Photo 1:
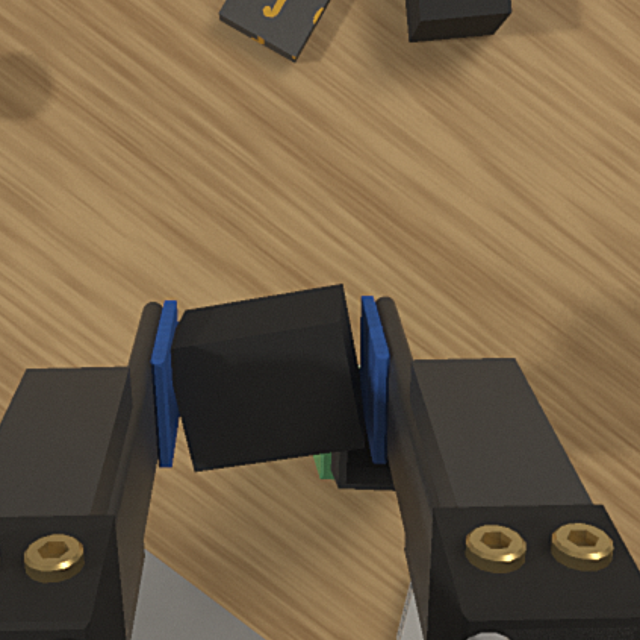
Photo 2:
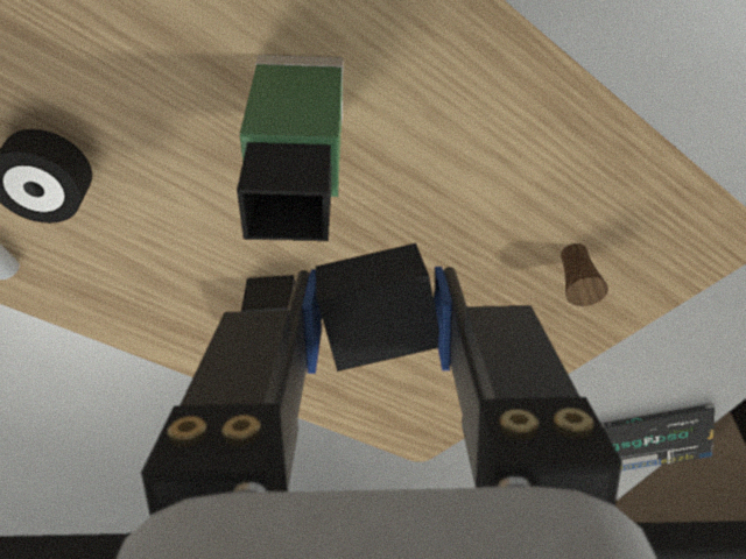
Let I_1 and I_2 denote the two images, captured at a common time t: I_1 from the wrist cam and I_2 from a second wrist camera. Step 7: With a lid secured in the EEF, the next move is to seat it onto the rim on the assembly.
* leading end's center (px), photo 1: (275, 353)
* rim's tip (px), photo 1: (403, 444)
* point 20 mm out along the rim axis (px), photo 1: (419, 461)
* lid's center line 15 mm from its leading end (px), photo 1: (267, 387)
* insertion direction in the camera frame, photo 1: [0.00, -0.01, 1.00]
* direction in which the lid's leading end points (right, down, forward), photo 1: [0.10, -0.32, 0.94]
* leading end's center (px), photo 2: (373, 287)
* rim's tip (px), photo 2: (284, 216)
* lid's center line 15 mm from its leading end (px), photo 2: (379, 315)
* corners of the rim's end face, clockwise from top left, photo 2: (236, 189), (328, 192), (328, 241), (243, 239)
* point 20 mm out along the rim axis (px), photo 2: (277, 269)
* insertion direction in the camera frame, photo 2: [-0.01, -0.71, 0.70]
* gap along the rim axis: 10.1 mm
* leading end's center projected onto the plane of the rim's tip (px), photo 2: (373, 262)
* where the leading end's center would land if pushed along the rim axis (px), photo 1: (275, 351)

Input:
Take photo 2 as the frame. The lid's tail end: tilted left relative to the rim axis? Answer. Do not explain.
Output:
no

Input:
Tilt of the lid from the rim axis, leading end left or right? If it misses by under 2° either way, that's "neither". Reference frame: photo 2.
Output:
left

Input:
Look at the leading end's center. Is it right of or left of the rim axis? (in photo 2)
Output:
right

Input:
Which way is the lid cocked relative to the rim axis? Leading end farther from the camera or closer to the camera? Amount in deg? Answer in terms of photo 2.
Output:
farther, 19°

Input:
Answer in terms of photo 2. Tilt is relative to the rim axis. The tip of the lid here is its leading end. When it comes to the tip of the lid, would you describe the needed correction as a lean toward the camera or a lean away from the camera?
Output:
Toward

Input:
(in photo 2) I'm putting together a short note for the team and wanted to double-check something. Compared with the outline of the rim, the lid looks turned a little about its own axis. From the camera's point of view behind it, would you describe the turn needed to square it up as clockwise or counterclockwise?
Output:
Clockwise

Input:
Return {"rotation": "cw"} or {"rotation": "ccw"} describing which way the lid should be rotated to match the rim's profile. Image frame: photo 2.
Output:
{"rotation": "cw"}

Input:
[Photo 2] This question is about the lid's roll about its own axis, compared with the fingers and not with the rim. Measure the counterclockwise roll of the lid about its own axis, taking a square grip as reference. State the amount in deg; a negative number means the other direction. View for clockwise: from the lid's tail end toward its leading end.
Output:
10

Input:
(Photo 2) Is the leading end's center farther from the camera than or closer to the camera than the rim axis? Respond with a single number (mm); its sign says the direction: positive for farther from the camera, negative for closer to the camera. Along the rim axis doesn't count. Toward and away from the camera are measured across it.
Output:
15.2

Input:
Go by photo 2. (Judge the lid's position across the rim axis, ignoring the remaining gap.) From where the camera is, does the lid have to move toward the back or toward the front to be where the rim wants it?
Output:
front
